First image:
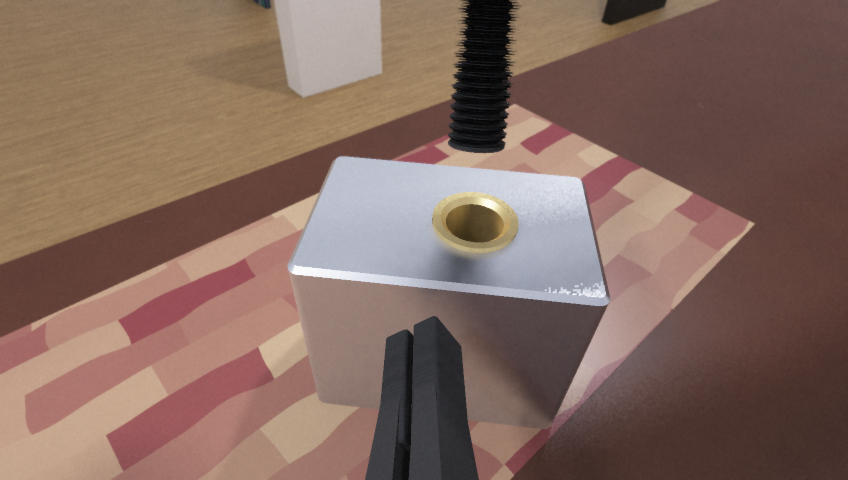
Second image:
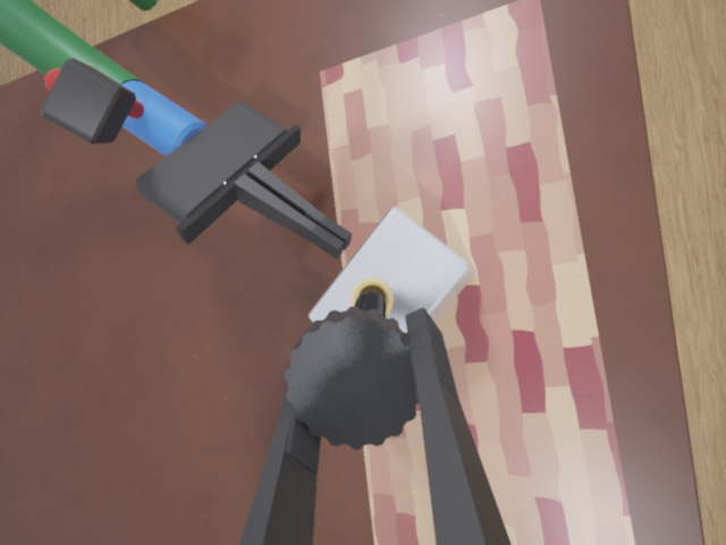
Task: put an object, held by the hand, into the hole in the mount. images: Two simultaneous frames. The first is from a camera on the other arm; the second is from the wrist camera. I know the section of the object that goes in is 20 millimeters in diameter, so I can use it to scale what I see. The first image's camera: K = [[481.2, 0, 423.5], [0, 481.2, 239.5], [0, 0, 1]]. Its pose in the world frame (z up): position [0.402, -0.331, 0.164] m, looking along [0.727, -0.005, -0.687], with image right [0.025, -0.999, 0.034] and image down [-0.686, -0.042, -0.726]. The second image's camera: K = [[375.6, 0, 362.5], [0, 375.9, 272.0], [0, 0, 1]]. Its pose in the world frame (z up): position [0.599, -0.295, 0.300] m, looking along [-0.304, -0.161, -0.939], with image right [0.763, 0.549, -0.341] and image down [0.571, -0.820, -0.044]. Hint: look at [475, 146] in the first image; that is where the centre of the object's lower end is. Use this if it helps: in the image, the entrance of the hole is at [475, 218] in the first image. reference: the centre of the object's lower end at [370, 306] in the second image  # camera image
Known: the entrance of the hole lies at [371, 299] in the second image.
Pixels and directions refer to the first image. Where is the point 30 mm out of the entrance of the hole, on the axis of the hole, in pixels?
[485, 147]

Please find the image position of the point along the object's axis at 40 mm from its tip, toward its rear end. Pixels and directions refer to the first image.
[488, 16]

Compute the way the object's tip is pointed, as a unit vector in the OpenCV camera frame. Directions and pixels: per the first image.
[-0.05, 0.91, 0.41]

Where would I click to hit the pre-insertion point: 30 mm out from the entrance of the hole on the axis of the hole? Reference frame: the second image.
[355, 301]

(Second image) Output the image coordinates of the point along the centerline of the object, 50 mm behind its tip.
[365, 330]

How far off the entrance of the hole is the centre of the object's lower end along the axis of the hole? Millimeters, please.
24.8 mm

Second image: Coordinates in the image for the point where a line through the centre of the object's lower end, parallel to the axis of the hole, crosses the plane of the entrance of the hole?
[382, 304]

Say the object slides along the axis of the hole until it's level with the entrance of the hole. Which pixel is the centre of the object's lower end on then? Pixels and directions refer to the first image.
[468, 203]

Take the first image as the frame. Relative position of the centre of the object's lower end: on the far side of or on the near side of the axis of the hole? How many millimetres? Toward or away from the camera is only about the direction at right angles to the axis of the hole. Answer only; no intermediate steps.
far side, 8.1 mm

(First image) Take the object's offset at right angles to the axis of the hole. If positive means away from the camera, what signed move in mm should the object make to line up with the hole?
-8.1 mm

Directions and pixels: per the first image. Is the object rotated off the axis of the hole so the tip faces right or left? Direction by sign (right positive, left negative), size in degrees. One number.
2

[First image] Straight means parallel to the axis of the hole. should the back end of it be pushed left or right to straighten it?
right

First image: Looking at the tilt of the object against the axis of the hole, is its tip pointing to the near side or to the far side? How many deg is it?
near side, 19°
